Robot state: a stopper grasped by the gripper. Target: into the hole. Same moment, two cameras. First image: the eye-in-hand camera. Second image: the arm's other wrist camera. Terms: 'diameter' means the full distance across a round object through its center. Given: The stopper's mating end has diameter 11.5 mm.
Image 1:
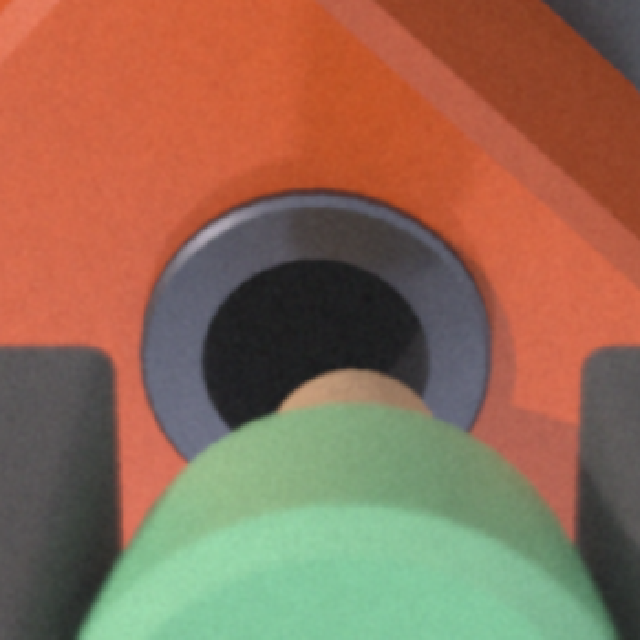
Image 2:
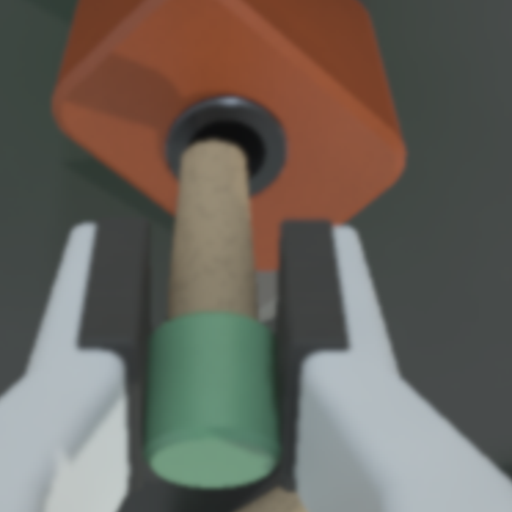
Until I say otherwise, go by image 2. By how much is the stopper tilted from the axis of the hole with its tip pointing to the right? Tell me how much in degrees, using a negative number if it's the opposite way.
0
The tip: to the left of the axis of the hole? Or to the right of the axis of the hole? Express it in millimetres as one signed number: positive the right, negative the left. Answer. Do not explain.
-2.0
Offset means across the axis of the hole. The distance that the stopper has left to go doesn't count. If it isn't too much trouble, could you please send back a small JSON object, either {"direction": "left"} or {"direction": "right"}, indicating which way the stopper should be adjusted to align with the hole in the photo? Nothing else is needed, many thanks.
{"direction": "right"}
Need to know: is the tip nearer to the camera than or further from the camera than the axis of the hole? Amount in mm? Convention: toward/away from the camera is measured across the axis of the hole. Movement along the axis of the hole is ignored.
2.4 mm nearer
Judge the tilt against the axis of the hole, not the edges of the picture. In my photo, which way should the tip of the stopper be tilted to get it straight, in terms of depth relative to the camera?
Away from the camera
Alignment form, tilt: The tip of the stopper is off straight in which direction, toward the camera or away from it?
The tip is off straight by 19° toward the camera.
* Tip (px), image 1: (354, 463)
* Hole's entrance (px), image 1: (315, 363)
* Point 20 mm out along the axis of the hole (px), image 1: (306, 605)
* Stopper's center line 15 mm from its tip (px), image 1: (352, 545)
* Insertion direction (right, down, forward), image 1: [0.00, -0.27, 0.96]
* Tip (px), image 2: (213, 161)
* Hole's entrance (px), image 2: (226, 152)
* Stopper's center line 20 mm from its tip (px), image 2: (213, 286)
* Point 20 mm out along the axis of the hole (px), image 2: (227, 239)
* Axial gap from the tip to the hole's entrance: 5.5 mm
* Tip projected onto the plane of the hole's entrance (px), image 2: (213, 139)
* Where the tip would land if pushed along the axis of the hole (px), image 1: (353, 405)
